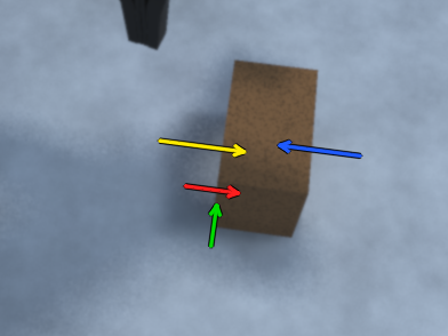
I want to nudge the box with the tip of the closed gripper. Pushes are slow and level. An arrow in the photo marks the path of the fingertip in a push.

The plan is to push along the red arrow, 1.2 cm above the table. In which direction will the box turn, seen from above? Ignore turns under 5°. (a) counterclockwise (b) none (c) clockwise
a
